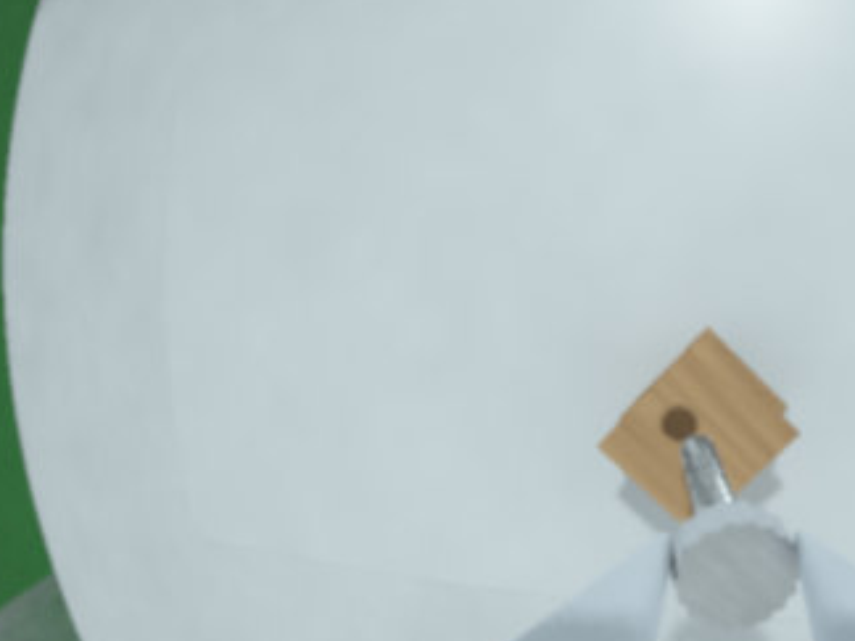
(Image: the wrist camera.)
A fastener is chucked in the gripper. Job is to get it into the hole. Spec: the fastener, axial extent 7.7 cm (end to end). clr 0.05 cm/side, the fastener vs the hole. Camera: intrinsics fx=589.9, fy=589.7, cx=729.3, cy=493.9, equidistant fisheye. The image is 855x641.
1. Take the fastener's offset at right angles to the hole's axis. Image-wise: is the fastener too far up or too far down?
Too far down

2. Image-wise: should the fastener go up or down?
Up

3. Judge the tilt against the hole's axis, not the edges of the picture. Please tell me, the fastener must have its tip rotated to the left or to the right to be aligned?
To the right.

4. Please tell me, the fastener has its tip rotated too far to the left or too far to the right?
Too far to the left.

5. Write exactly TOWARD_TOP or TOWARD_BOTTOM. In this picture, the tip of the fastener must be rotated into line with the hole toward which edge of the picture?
TOWARD_BOTTOM

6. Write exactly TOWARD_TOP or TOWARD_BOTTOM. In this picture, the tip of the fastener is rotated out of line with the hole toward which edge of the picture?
TOWARD_TOP

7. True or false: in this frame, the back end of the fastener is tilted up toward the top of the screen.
False

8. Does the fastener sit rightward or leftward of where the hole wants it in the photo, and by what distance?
Rightward, 7.4 mm

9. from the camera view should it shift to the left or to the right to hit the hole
to the left

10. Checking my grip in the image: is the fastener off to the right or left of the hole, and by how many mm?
Right, 7.4 mm
